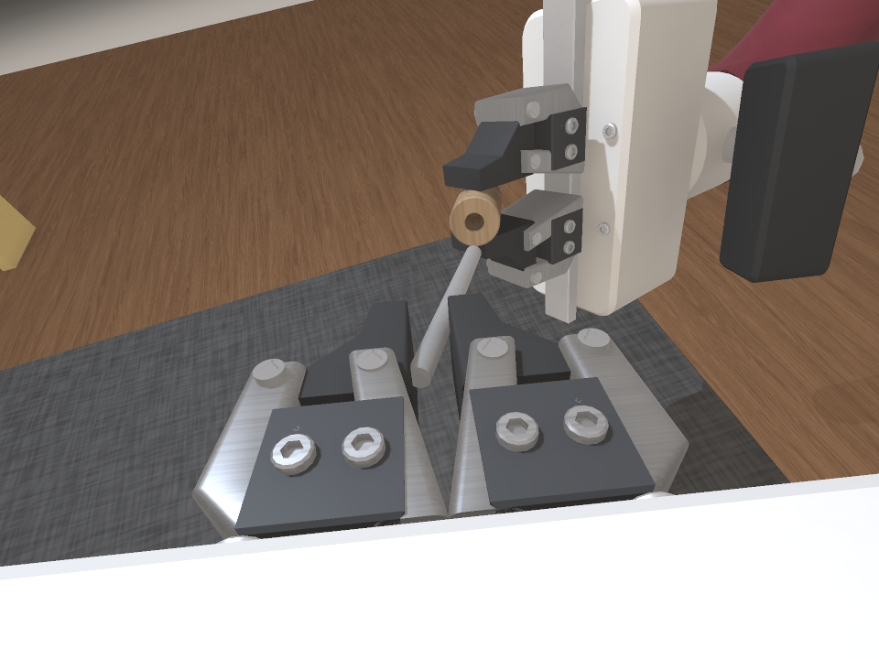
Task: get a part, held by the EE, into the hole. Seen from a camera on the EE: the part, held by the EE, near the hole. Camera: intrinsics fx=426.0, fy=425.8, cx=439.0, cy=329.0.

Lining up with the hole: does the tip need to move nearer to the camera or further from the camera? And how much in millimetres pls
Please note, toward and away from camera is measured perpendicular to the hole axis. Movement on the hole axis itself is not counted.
2.9 mm nearer
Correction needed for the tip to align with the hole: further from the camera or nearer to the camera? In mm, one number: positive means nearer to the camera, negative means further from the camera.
2.9
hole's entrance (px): [474, 222]
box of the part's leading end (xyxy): [466, 245, 481, 260]
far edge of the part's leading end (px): [472, 259]
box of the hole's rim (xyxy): [464, 212, 484, 231]
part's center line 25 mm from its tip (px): [456, 291]
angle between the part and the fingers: 18.1°
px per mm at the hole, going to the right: 3.2
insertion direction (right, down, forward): [0.14, -0.51, 0.85]
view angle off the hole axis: 17.5°
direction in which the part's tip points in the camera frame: [0.22, -0.51, 0.83]
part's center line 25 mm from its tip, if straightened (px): [465, 292]
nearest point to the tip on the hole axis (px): [469, 241]
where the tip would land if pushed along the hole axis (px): [477, 232]
